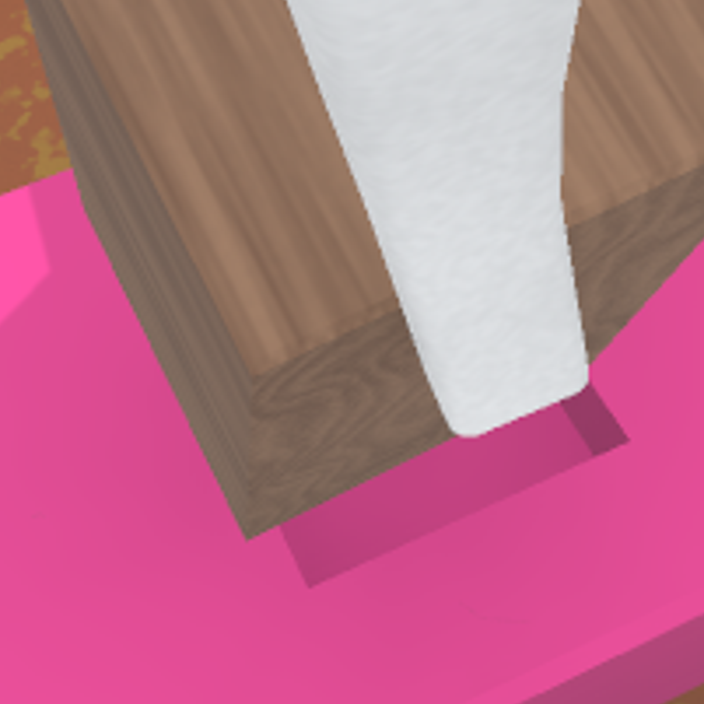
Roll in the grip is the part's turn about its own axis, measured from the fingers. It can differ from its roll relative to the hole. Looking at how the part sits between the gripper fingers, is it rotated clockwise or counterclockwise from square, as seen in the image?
Counterclockwise
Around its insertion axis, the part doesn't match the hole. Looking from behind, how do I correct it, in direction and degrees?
Clockwise by 3°
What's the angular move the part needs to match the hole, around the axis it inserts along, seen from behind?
3 degrees clockwise
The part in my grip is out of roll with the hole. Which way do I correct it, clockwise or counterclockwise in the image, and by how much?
Clockwise, by 3°.
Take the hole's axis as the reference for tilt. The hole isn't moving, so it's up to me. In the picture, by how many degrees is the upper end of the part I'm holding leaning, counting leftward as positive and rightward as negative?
-7°
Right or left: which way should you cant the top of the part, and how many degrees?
Left, 7 degrees
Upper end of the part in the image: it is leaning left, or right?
right
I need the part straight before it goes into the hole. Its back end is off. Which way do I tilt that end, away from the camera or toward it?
Away from the camera.
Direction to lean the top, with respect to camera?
Away from the camera.
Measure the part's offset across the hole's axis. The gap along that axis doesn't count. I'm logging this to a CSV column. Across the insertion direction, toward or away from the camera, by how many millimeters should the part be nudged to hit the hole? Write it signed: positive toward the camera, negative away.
-1
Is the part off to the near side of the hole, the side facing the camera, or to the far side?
near
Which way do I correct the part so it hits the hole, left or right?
right
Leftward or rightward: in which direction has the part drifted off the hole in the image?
Leftward
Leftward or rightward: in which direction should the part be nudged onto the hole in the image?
Rightward
